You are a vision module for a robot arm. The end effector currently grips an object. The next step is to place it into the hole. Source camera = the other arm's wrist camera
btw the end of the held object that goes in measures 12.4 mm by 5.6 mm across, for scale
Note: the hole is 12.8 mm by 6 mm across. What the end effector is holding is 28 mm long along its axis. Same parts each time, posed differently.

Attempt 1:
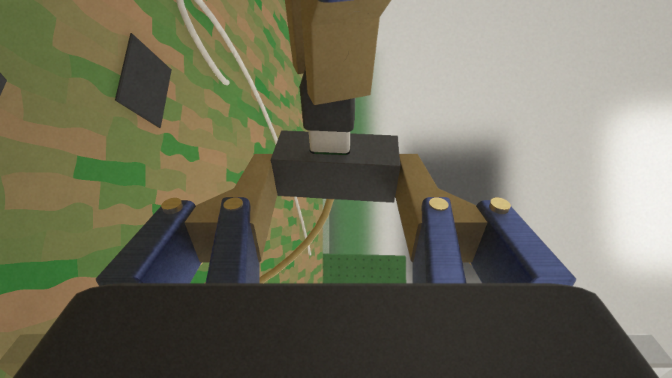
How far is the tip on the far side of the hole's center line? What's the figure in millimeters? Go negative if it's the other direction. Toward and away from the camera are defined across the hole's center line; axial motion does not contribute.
0.0
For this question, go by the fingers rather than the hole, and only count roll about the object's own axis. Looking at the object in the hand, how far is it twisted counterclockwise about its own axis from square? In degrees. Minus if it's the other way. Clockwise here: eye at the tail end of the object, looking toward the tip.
-23.2
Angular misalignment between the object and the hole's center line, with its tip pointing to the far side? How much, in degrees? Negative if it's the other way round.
-0.6
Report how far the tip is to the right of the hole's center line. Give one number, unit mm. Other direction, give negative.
0.0
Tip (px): [330, 147]

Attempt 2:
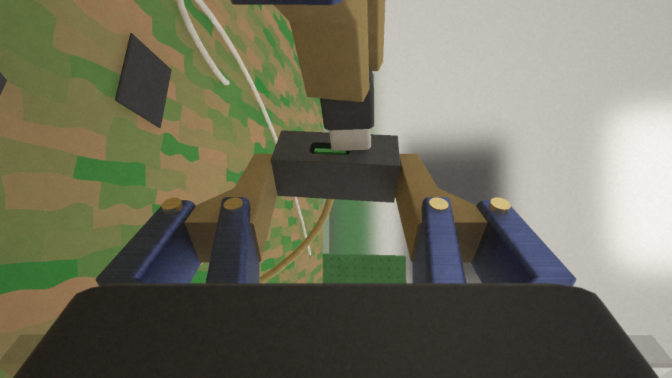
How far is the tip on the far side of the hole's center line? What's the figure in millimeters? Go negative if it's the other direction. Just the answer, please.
0.9
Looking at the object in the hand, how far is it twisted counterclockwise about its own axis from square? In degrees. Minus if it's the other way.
14.6
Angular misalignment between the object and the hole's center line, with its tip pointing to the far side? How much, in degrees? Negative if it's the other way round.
0.8
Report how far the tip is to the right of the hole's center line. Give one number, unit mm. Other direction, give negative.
6.6
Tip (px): [351, 145]

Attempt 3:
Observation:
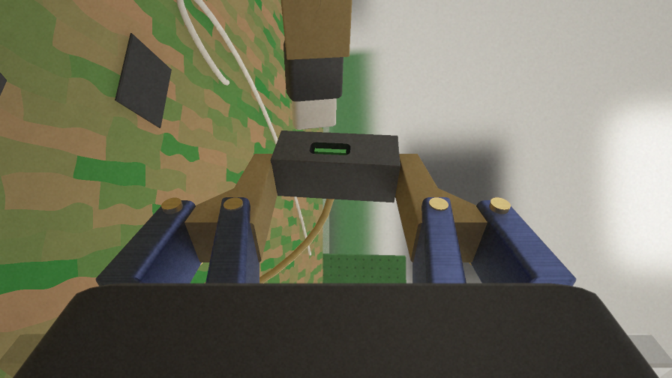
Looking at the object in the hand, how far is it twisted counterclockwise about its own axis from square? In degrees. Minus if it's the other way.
10.1
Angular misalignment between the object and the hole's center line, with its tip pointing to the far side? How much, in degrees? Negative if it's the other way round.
-11.0
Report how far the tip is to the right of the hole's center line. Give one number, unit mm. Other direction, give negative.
-4.5
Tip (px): [314, 124]

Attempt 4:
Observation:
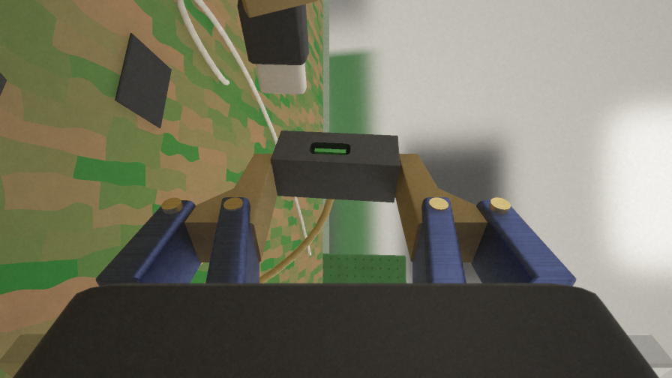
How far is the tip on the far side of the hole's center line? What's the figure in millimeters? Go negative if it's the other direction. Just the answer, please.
3.0
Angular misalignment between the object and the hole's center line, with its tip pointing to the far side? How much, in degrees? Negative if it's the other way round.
0.0
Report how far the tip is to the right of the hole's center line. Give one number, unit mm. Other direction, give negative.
-12.1
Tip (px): [283, 89]

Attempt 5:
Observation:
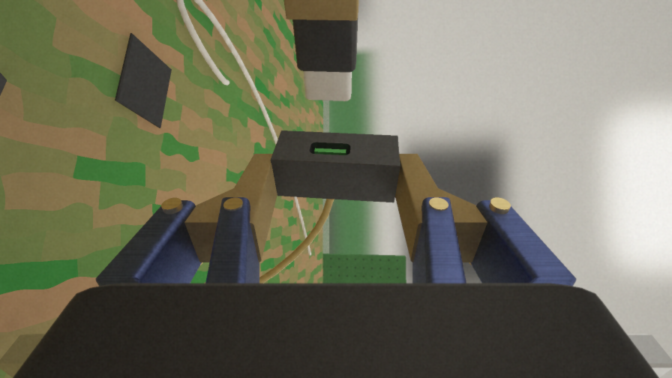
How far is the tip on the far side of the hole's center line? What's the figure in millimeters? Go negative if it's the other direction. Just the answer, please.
0.0
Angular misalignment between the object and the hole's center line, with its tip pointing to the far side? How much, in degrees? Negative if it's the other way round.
0.0
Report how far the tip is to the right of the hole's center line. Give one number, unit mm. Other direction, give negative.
0.0
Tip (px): [328, 95]

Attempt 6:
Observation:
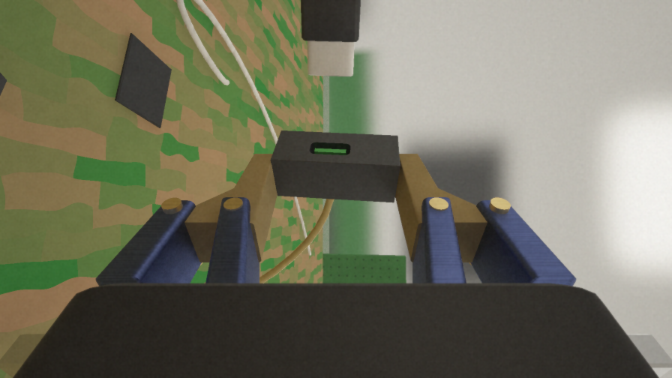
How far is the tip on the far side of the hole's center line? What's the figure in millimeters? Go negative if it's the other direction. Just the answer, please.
4.5
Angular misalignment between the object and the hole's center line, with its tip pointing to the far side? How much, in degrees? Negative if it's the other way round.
-15.4
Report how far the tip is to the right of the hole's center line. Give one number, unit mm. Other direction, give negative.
0.8
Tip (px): [330, 74]
